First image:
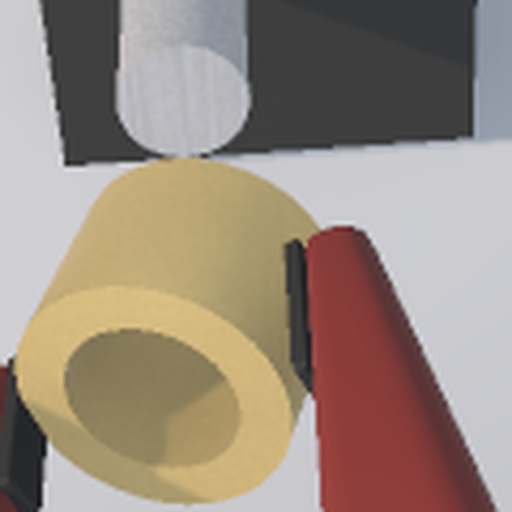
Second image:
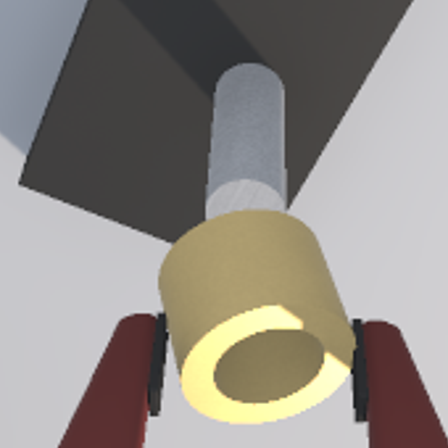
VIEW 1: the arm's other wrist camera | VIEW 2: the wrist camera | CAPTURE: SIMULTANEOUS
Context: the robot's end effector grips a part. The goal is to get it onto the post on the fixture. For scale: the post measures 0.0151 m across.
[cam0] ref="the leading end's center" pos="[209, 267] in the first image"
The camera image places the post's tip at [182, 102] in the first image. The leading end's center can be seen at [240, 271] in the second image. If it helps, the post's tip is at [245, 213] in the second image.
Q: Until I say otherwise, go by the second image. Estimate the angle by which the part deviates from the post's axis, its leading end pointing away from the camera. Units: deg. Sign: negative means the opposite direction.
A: -7

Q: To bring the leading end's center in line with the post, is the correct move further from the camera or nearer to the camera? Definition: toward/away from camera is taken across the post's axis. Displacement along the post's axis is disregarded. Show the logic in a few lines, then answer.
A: The second image: leading end at [240, 271], post at [245, 213]
The first image: leading end at [209, 267], post at [182, 102]
Let g be the gap along the axis, d the offset away from the second image's camera, and s the offset to the right in the second image
s ≈ -0.5 mm
In the second image it looks 9.6 mm out along the axis: 0.57 g + 0.82 d = 9.6
In the first image it looks 17.1 mm out along the axis: 0.55 g - 0.73 d + 0.39 s = 17.1
Solving: g = 24.4 mm, d = -5.3 mm
So: Further

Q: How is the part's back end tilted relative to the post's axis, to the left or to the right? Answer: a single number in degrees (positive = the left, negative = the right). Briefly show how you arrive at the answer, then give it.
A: Leading end at [240, 271]
20 mm back along its center line: [267, 361]
If it were straight, that would be at [237, 351]
The difference has a component of 31.3 px to the right
At about 6.49 px/mm, that's 31.3 / 6.49 = 4.8 mm
Its back end leans asin(4.8 / 20) = 14° that way, so its leading end points to the left
So: -14

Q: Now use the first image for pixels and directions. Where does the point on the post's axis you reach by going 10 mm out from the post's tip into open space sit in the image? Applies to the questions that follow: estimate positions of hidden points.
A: [182, 153]

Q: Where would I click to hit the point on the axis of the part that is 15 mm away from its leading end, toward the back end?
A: [169, 359]

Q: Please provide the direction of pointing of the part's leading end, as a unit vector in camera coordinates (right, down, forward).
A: [0.30, -0.63, 0.71]

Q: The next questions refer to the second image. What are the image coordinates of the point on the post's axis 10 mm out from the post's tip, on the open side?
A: [244, 245]

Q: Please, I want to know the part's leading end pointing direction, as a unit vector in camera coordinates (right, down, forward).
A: [-0.21, -0.74, 0.64]

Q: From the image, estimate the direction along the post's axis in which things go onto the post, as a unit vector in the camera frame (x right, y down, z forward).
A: [0.03, -0.66, 0.75]

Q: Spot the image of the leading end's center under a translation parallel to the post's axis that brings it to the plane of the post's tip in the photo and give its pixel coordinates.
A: [243, 190]

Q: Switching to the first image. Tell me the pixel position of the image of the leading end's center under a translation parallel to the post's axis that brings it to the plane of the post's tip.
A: [207, 134]
